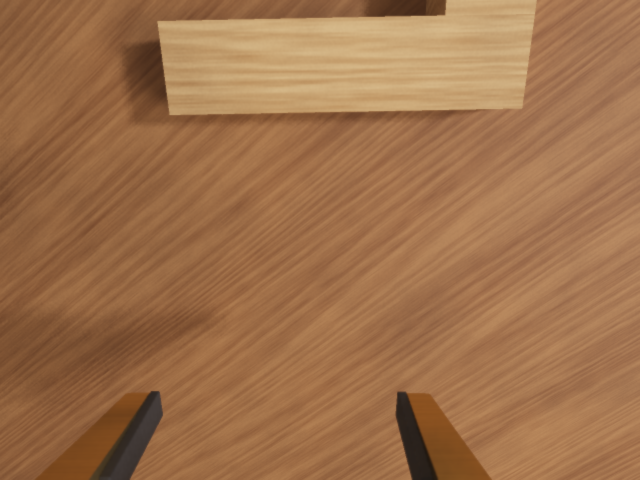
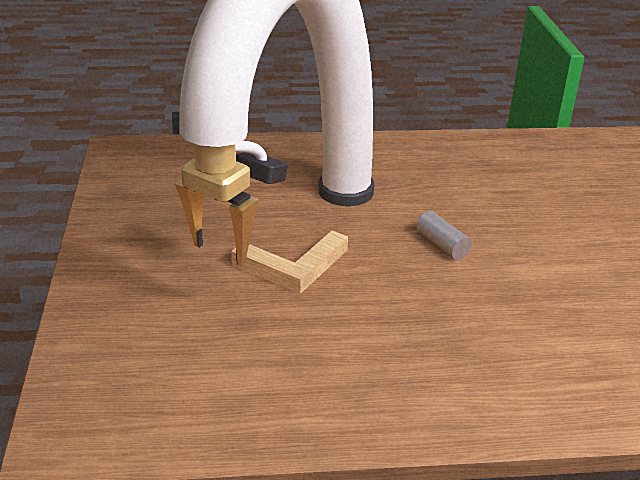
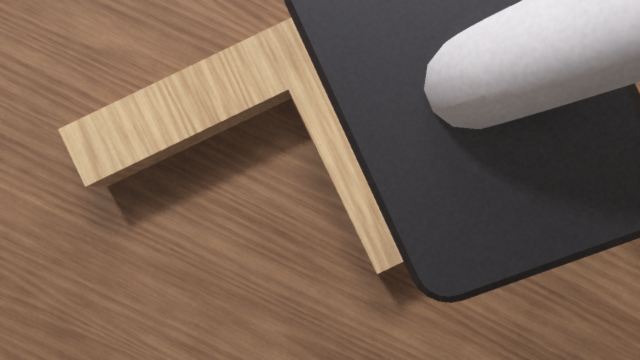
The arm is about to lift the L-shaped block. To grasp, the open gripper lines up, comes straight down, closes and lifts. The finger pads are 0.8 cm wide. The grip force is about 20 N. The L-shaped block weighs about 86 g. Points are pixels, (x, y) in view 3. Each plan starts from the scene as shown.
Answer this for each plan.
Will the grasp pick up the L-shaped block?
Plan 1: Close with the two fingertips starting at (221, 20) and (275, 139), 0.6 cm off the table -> Yes.
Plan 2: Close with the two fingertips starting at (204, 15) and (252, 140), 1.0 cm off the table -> Yes.
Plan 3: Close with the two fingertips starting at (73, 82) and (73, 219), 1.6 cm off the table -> No.
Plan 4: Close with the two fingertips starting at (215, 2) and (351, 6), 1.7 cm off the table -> No.
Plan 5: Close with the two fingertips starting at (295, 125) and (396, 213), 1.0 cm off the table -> No.
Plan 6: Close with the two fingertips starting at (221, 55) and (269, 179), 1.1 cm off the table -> Yes.
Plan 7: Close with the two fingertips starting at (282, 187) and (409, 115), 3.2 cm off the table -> No.
